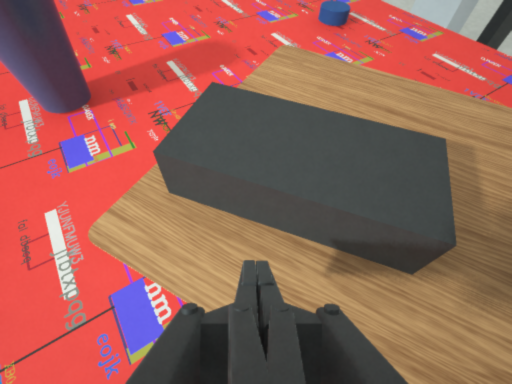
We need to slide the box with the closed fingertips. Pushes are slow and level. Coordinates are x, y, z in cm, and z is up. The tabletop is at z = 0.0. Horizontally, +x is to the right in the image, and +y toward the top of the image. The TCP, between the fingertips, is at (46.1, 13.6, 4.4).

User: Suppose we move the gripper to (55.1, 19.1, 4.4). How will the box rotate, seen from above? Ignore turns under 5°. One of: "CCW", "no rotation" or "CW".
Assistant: CCW

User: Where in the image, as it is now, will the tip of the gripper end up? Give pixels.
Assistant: (395, 197)

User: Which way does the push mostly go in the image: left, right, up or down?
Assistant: right
